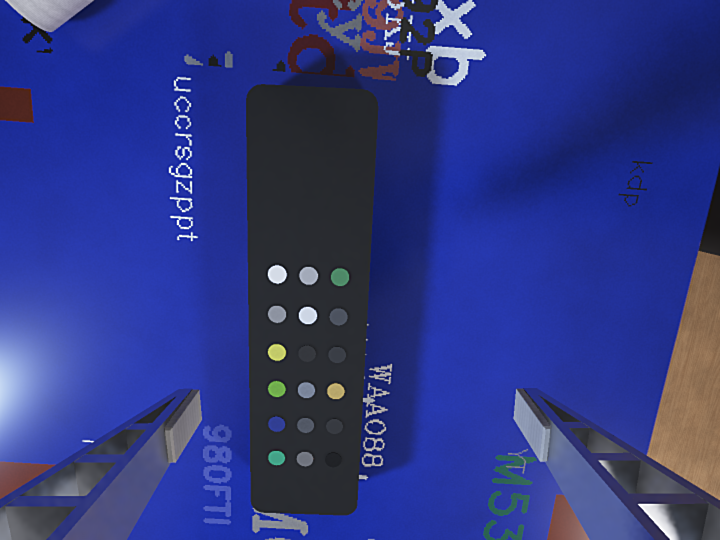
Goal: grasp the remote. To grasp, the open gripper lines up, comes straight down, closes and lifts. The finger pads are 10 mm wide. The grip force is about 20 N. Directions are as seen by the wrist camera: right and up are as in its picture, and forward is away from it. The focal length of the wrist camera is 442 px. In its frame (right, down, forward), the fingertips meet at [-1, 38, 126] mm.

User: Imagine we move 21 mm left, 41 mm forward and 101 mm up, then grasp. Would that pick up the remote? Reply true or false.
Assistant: true

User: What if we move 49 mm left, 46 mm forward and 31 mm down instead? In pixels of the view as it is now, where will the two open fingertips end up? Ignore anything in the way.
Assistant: [116, 448] and [346, 447]
